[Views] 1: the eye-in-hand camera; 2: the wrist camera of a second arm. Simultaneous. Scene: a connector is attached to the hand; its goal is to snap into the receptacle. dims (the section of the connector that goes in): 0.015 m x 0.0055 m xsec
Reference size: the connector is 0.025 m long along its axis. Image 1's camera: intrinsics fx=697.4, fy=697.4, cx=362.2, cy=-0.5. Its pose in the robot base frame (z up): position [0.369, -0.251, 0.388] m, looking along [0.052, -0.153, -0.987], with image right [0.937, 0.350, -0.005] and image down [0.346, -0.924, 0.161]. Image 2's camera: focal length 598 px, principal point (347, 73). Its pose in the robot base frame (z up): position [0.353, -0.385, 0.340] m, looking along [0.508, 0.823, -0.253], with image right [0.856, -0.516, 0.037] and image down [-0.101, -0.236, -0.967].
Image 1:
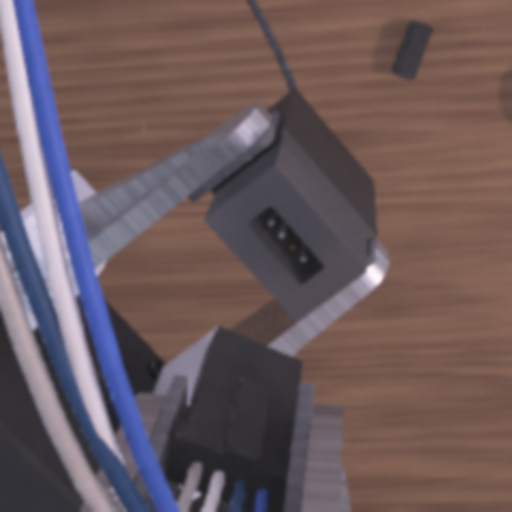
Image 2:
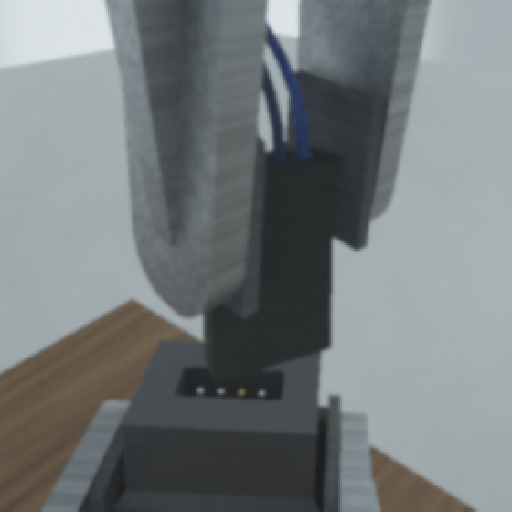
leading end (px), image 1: (254, 357)
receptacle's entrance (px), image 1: (286, 246)
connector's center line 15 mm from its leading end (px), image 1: (241, 424)
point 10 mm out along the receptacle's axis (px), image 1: (280, 278)
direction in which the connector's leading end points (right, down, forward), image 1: [-0.03, -0.11, 0.99]
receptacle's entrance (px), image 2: (231, 383)
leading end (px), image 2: (268, 353)
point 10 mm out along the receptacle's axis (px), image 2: (231, 324)
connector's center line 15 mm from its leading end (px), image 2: (268, 241)
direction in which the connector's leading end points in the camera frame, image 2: [-0.02, 0.98, 0.19]
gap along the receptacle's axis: 14.0 mm
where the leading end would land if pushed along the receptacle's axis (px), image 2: (266, 444)
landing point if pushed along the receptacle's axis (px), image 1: (265, 304)
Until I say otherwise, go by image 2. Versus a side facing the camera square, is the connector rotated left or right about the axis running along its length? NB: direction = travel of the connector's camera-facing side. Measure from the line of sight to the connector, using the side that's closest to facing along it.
right
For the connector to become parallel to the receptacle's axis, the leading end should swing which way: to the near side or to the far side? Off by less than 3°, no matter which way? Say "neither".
far side
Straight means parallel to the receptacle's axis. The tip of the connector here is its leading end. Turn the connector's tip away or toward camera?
away
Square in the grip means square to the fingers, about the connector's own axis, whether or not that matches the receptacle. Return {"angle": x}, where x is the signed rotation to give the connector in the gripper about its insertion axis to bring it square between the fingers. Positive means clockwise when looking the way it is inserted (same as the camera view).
{"angle": -22}
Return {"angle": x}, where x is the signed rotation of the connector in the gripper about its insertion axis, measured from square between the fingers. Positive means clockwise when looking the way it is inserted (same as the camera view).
{"angle": 22}
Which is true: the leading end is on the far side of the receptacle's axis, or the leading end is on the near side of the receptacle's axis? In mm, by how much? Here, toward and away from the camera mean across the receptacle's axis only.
10.9 mm to the near side
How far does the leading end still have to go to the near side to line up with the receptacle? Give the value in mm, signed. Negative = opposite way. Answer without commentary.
-10.9
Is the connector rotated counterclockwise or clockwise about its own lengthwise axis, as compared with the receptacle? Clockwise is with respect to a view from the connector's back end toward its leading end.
counterclockwise
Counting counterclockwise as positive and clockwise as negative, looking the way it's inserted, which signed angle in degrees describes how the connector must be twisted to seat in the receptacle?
-26°
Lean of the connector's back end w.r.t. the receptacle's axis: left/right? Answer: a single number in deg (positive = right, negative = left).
-2
